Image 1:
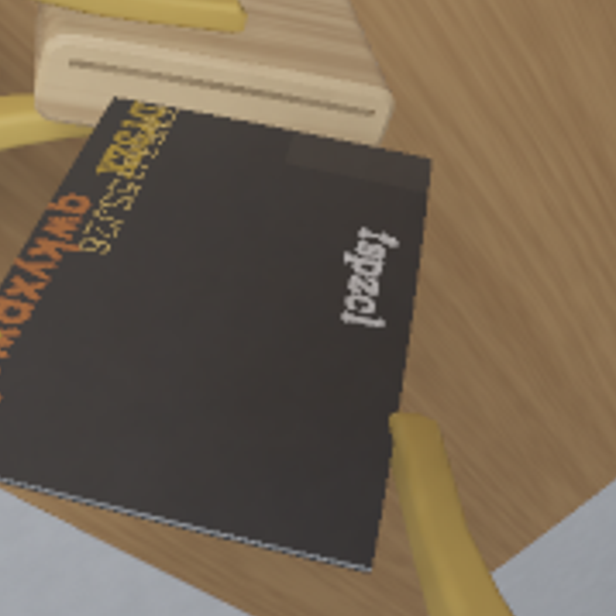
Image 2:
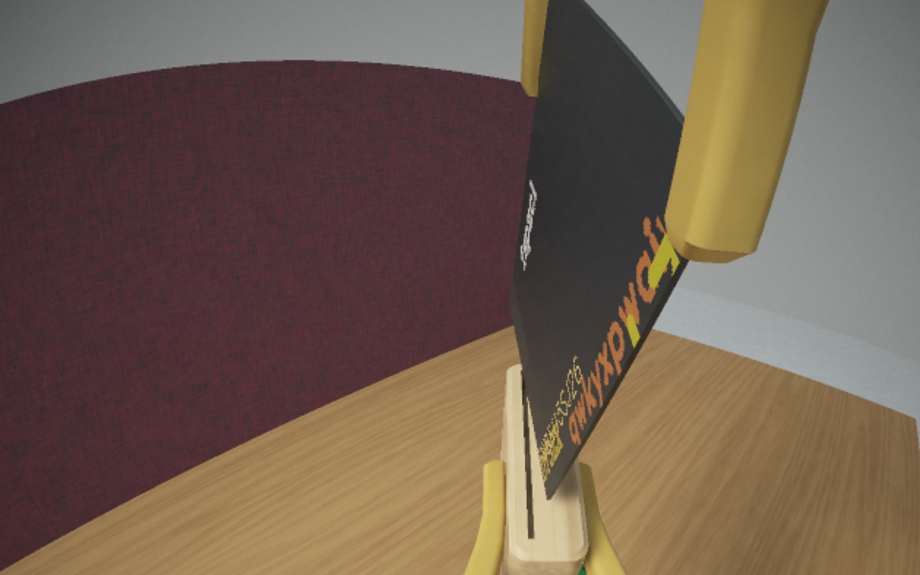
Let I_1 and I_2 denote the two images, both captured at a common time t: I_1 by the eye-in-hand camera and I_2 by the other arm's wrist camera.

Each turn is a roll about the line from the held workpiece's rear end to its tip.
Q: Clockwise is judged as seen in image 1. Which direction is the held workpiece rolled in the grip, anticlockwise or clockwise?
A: Anticlockwise
